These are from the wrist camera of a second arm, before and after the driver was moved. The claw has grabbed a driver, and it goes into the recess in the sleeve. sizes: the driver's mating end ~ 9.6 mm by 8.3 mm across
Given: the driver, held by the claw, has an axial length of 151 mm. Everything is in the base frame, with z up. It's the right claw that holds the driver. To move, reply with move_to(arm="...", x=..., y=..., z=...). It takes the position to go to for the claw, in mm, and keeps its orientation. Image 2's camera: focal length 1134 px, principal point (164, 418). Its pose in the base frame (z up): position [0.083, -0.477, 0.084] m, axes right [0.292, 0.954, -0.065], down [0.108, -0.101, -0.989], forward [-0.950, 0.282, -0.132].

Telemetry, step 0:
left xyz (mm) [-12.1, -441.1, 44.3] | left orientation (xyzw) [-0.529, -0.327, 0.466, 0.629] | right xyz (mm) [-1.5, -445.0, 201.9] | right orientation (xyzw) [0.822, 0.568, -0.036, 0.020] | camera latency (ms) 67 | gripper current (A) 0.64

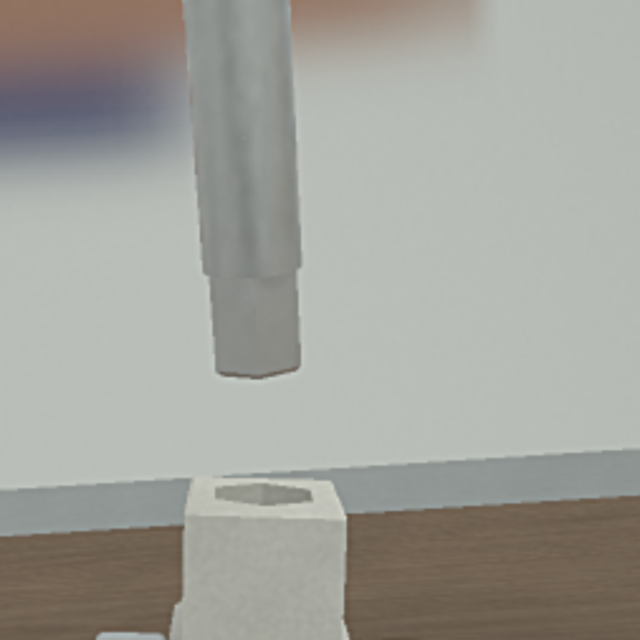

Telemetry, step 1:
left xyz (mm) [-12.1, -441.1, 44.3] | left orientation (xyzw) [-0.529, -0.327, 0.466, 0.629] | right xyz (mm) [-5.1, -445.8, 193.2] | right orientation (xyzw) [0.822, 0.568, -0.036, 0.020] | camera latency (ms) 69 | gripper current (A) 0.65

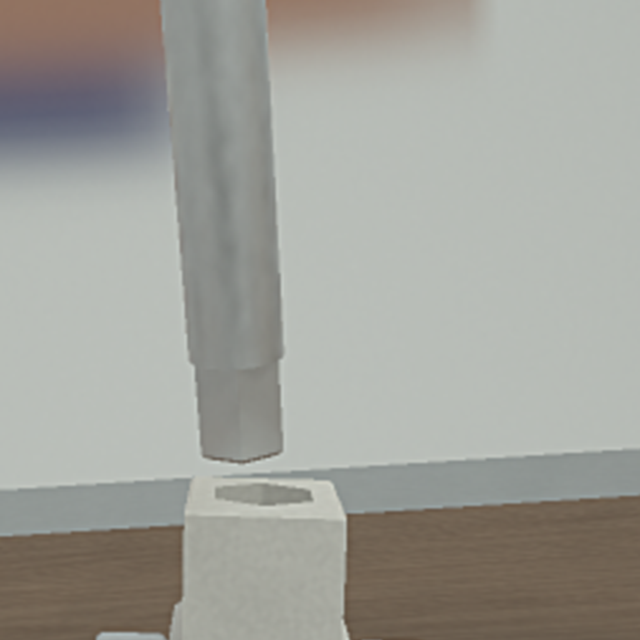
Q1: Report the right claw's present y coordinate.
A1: -445.8 mm
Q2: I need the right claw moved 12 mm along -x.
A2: move_to(arm="right", x=-17.1, y=-445.8, z=193.2)
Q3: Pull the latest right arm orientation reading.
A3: [0.822, 0.568, -0.036, 0.020]
